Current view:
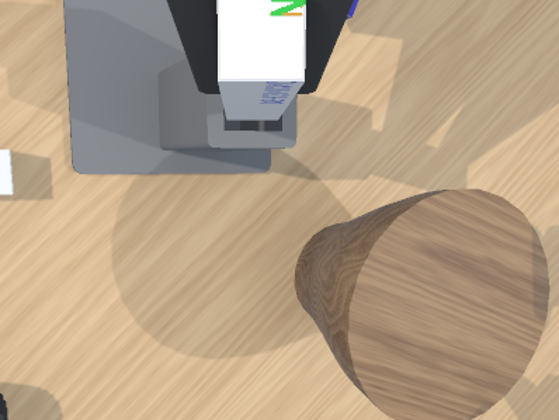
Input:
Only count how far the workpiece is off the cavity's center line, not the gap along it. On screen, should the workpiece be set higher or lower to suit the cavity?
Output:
lower

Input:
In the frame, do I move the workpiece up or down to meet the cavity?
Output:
down

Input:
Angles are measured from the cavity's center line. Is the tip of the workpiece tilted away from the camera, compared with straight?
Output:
Yes

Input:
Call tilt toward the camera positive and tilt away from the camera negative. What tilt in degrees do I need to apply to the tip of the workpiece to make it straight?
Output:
+20°

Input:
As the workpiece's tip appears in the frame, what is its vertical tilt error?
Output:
Tip tilted down

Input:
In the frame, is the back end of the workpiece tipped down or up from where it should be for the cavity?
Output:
up

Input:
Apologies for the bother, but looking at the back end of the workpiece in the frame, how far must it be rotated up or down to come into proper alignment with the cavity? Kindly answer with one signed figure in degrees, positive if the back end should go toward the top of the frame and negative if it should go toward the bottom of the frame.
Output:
-6°

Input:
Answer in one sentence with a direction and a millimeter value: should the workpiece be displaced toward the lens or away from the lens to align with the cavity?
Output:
It should be displaced 3 mm away from the lens.

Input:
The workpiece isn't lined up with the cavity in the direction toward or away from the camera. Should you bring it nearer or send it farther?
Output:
Farther
